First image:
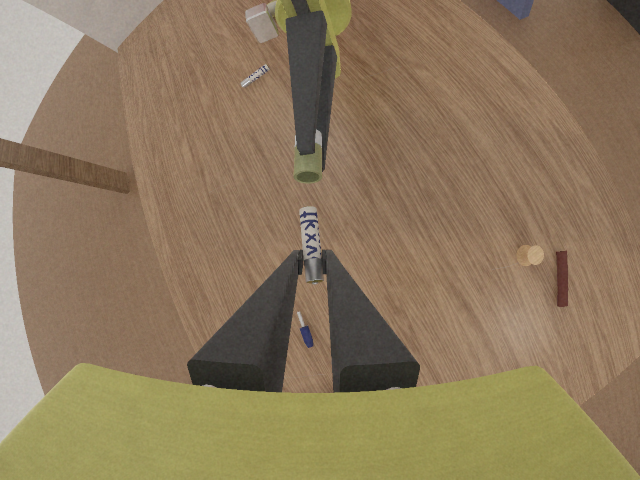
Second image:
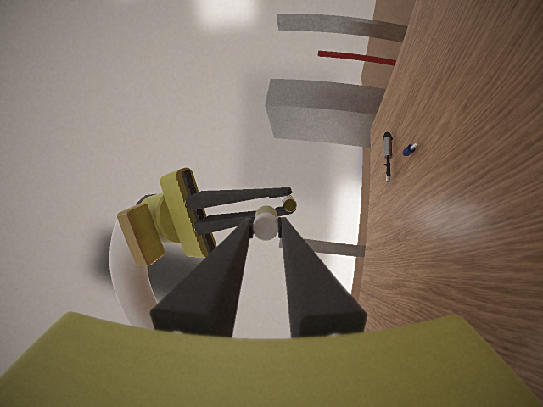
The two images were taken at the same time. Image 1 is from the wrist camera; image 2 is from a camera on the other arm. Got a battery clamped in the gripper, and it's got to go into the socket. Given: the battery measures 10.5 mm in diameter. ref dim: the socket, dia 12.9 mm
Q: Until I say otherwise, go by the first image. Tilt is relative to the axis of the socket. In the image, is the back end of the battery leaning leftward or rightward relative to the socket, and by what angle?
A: Rightward, 5°
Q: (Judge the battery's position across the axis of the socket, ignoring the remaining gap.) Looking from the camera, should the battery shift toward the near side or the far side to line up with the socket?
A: Near side
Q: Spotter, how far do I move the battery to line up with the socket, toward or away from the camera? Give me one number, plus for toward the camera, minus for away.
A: +19 mm
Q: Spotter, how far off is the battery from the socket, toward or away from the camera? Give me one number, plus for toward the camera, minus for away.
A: -19 mm
